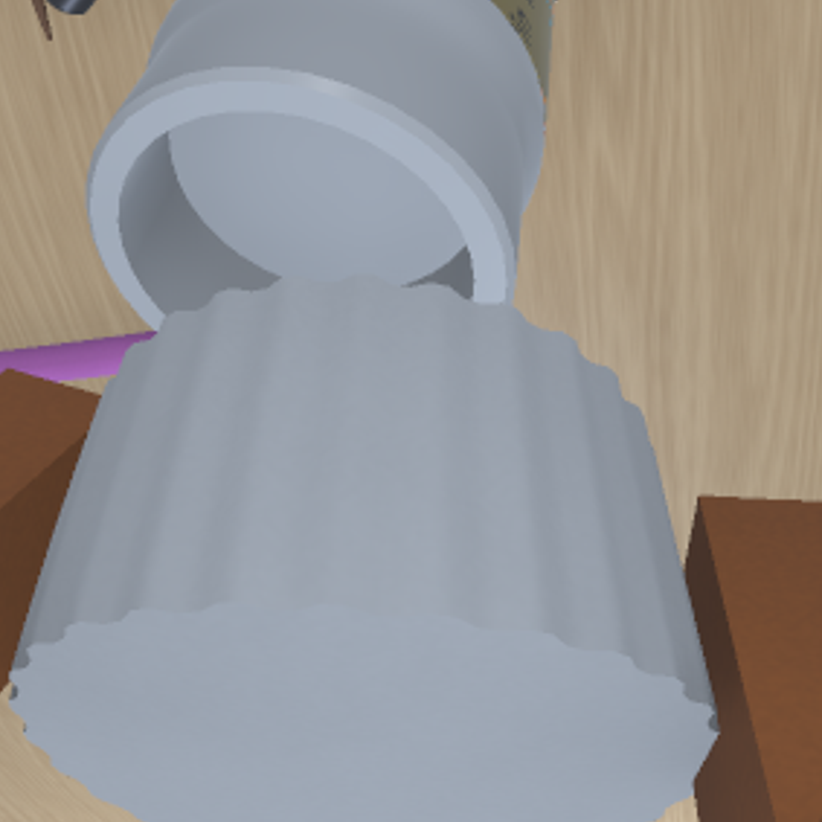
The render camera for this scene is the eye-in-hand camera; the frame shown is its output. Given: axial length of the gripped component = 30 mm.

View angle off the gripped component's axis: 51.0 degrees
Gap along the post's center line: 22.0 mm
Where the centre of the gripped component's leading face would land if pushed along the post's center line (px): [404, 326]

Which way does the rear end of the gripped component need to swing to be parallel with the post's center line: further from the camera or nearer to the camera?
Further

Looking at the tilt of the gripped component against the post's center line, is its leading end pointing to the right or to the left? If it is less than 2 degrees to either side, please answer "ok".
Left

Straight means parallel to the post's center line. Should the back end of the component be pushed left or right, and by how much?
Left, 4.6°
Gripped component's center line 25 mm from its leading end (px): [364, 726]

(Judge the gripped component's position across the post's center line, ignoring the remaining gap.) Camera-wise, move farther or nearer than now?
Nearer

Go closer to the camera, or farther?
Closer.
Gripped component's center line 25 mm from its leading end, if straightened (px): [333, 733]

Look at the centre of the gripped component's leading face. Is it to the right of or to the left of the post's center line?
Right

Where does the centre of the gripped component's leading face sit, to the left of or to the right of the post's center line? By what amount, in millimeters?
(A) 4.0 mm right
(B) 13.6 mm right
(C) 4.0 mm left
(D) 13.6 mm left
B
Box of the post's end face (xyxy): [90, 82, 505, 404]
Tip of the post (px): [289, 265]
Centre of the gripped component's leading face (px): [373, 490]
